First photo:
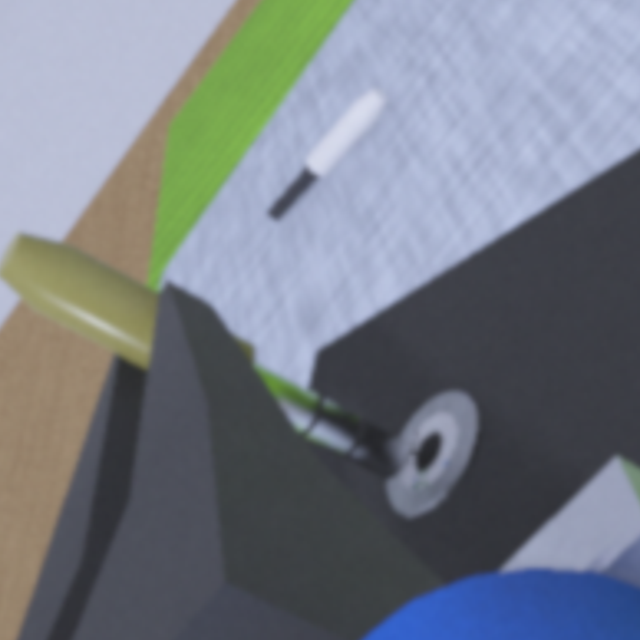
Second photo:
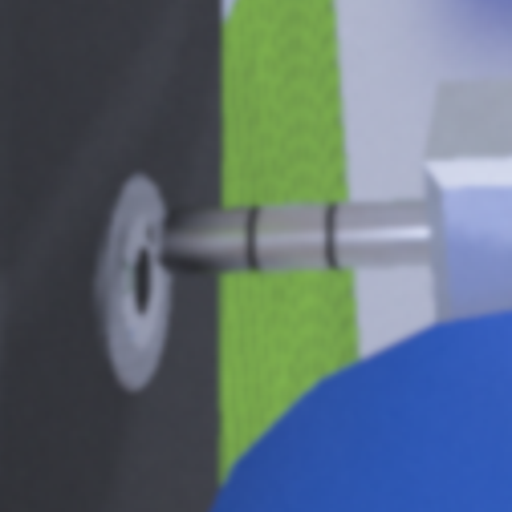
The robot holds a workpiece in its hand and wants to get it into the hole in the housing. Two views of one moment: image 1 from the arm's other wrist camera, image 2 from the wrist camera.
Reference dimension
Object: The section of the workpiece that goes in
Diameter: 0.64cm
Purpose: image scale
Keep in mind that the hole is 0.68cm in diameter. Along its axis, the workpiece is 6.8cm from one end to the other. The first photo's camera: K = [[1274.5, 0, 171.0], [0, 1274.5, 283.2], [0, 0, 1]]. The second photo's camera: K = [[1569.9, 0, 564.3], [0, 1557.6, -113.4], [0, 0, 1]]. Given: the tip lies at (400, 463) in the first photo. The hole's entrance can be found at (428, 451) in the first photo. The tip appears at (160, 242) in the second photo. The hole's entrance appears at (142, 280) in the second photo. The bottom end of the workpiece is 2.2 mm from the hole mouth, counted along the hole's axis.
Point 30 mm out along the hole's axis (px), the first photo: (264, 362)
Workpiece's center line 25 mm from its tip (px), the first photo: (264, 390)
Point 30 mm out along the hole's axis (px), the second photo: (449, 269)
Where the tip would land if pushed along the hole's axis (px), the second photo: (137, 243)
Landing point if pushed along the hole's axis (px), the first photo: (411, 469)

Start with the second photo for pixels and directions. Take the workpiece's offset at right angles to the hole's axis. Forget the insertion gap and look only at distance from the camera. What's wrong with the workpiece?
Too close to the camera.

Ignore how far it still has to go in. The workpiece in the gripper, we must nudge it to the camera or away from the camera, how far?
Away from the camera, 2.0 mm.
